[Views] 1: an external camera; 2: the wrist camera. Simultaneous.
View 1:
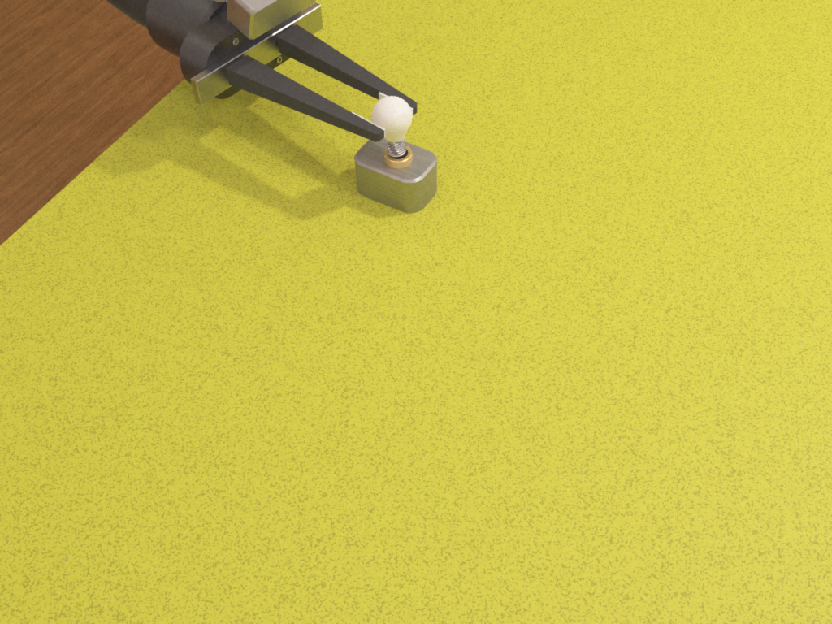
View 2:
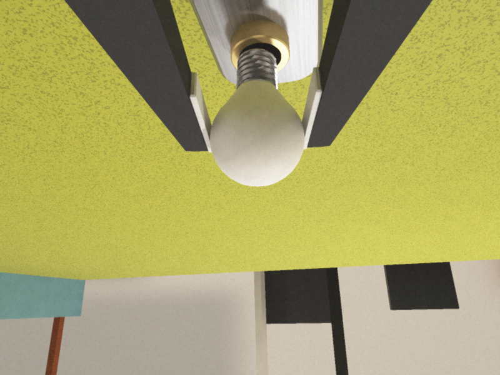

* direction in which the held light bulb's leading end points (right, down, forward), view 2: [0.00, -0.91, 0.41]
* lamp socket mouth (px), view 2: (260, 58)
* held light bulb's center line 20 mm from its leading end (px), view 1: (393, 125)
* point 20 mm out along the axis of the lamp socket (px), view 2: (262, 116)
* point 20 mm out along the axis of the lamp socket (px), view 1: (397, 127)
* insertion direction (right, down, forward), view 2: [-0.02, -0.94, 0.33]
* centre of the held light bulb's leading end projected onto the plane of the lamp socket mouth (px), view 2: (256, 58)

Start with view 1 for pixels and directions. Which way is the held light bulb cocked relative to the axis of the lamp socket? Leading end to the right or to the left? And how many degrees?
right, 5°

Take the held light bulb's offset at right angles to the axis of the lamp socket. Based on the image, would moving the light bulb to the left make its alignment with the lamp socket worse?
Yes

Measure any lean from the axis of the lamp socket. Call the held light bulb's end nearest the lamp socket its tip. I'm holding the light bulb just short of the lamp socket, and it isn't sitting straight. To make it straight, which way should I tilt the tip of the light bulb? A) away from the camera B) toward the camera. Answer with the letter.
A

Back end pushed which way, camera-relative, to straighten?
Toward the camera.
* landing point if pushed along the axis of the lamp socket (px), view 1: (397, 153)

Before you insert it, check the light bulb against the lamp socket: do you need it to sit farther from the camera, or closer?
Farther
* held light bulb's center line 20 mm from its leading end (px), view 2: (257, 118)
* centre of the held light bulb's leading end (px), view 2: (256, 62)
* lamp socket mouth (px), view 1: (398, 152)
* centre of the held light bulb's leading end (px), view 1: (396, 151)
